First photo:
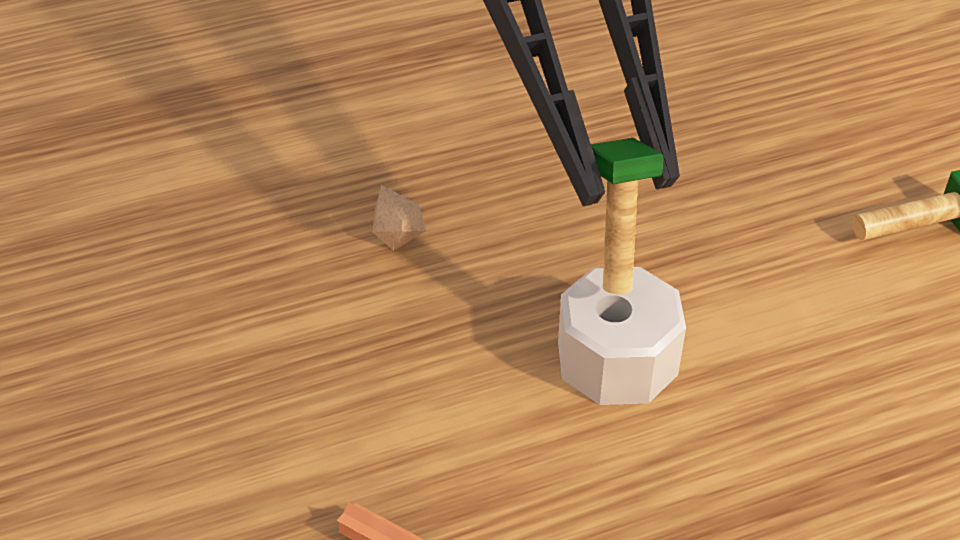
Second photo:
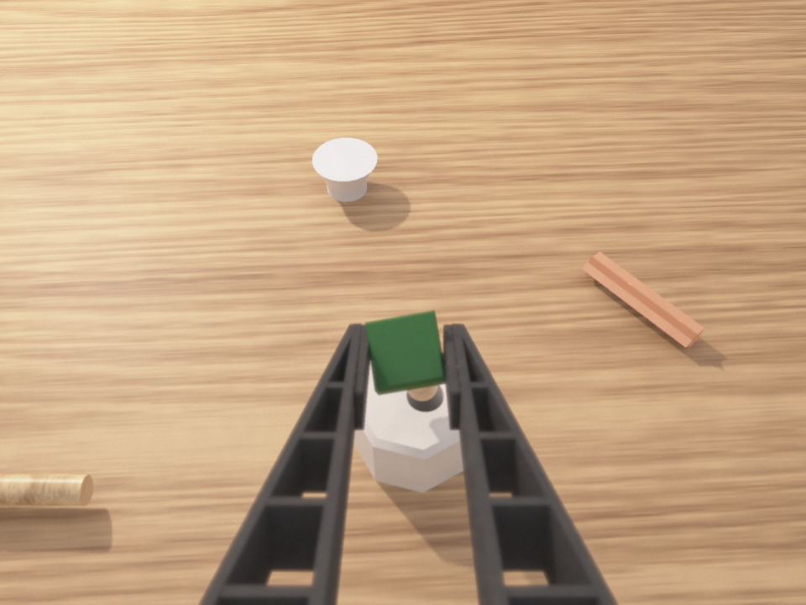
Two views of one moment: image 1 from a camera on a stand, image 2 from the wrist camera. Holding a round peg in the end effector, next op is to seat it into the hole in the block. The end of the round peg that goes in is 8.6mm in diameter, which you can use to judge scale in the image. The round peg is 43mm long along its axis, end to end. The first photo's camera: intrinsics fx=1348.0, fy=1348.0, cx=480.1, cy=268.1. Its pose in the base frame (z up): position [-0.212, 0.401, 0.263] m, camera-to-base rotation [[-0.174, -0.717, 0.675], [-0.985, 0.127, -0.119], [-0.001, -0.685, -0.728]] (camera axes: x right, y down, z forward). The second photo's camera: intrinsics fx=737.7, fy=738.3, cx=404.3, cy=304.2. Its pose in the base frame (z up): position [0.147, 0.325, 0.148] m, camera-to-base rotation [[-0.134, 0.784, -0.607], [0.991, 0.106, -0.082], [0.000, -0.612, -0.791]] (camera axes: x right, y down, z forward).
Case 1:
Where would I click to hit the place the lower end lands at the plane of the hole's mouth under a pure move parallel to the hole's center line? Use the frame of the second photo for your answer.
(421, 399)

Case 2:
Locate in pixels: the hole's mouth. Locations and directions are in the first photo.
(614, 308)

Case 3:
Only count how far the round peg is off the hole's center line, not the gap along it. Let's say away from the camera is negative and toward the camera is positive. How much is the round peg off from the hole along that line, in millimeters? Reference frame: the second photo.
+1.3 mm

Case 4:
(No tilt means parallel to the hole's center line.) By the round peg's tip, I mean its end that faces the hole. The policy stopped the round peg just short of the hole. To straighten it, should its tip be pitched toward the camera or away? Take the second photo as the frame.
Its tip should be pitched toward the camera.

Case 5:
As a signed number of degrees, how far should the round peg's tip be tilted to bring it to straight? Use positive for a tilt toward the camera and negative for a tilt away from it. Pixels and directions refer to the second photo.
+21.1°

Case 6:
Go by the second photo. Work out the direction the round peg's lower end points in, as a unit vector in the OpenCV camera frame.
[0.11, 0.29, 0.95]

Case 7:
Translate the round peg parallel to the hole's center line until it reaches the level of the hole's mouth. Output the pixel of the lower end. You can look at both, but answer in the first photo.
(615, 305)

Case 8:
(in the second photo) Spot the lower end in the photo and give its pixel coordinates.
(422, 385)

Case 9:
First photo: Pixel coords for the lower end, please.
(617, 287)

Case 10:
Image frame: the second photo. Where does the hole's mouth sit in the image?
(425, 395)

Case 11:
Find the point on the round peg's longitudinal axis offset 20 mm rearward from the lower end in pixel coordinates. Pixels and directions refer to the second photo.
(414, 370)

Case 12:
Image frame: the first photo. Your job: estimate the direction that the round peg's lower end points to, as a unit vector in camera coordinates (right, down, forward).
[0.00, 0.91, 0.42]

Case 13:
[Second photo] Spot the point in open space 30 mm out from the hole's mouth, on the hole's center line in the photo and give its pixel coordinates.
(427, 334)

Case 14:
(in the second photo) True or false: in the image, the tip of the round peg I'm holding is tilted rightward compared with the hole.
True

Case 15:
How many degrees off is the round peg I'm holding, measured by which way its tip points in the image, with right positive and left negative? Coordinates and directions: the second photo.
5.5°

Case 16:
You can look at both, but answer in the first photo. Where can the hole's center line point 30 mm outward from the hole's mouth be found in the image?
(621, 237)

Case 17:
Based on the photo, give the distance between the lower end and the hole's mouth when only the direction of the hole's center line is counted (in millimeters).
7.5
